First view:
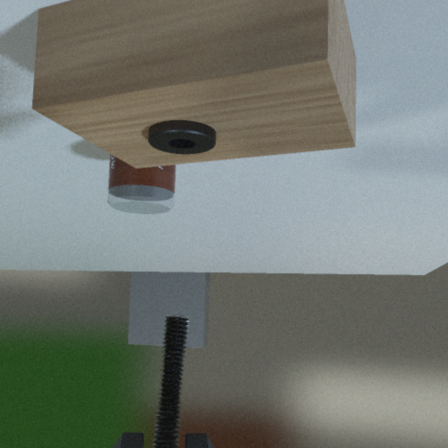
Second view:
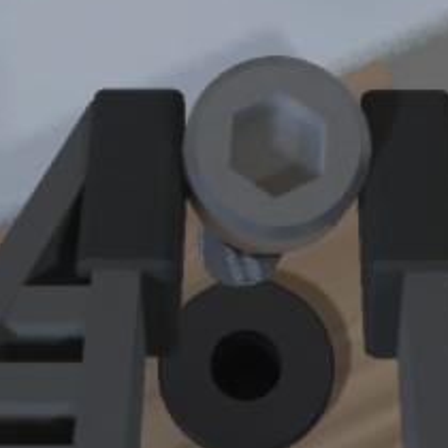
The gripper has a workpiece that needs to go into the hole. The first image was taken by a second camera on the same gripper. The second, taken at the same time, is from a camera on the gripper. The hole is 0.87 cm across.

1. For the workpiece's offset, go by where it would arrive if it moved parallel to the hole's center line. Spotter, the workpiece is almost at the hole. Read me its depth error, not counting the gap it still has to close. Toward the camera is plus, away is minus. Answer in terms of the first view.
-1 mm
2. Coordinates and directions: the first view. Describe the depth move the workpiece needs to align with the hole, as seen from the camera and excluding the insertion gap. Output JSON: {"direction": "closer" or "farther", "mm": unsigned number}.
{"direction": "closer", "mm": 1}
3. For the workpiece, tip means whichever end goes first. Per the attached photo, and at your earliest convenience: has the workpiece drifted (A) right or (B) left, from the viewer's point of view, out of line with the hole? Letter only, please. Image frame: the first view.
A
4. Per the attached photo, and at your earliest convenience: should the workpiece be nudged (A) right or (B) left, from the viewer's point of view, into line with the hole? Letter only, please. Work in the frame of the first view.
B
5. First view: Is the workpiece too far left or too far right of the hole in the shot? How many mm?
Right, 1 mm
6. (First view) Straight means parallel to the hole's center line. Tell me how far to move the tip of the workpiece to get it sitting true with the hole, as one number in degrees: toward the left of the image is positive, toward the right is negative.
3°
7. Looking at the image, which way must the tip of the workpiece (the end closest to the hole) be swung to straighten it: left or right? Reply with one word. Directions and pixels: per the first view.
left
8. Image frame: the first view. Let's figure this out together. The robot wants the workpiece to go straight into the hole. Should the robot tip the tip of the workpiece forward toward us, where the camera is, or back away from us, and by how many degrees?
Forward toward us, 7 degrees.
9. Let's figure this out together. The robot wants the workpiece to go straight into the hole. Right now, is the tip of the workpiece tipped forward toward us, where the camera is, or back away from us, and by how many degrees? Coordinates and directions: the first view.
Back away from us, 7 degrees.
